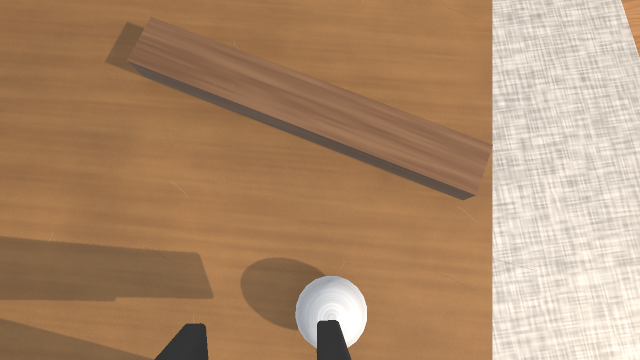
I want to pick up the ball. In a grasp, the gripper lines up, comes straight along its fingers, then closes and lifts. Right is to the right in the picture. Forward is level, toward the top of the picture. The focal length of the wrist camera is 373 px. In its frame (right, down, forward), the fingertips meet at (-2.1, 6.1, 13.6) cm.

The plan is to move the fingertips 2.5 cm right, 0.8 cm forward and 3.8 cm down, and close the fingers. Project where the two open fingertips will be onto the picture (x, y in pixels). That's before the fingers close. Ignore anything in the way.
(287, 311) and (372, 309)

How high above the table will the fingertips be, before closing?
1.6 cm

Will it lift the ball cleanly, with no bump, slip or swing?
Yes

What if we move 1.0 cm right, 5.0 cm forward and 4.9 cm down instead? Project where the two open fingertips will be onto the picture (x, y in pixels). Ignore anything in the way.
(260, 222) and (338, 220)
